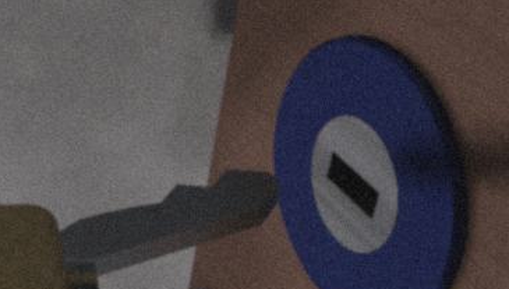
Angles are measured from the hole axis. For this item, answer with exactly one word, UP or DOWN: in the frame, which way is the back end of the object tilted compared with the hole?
DOWN

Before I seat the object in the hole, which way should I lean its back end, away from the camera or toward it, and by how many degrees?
Toward the camera, by 5.5 degrees.

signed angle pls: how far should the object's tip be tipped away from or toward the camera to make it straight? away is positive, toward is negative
+5.5°

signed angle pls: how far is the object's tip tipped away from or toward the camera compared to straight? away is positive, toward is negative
-5.5°

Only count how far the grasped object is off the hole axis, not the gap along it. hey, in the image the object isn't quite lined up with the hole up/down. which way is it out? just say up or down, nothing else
up

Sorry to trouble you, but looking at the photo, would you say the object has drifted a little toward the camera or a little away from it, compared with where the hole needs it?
away
